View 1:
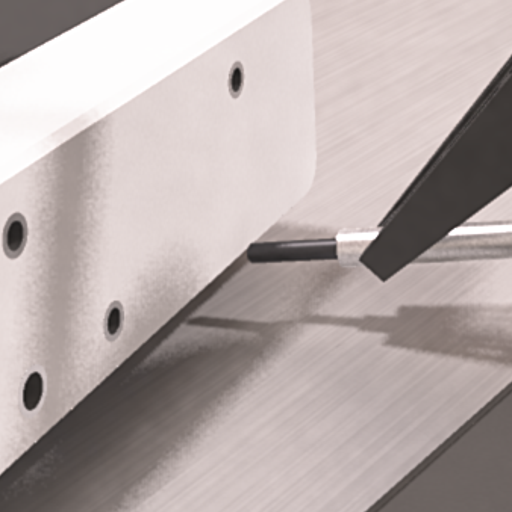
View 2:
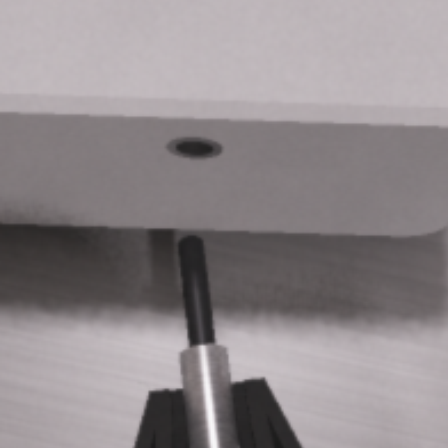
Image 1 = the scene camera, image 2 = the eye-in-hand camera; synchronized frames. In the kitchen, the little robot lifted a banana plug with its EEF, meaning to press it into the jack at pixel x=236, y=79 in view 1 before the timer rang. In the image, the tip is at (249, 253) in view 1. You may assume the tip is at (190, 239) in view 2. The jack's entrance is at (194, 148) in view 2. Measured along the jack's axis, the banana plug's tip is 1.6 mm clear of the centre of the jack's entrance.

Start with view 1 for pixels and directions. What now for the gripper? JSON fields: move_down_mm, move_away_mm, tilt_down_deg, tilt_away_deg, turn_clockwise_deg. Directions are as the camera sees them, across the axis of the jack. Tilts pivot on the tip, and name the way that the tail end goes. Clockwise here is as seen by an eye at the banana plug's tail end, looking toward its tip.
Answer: {"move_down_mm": -31.5, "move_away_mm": -11.0, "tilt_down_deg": 10, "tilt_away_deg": -5, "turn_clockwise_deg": 0}
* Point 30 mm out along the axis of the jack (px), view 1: (392, 94)
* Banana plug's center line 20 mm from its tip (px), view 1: (352, 247)
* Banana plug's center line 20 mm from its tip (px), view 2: (204, 365)
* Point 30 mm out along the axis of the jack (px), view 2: (183, 399)
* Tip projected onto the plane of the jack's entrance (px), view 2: (190, 229)
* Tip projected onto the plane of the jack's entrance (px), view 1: (241, 252)

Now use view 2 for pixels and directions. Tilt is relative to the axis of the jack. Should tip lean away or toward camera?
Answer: toward
